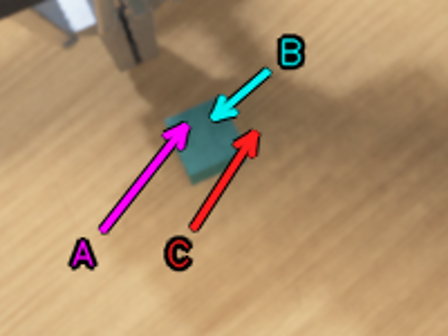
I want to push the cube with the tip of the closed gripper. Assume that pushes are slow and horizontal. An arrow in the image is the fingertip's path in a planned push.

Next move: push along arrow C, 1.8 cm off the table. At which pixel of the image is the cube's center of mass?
(206, 141)

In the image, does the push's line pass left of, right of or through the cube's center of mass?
Right of it

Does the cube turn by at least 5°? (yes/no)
yes
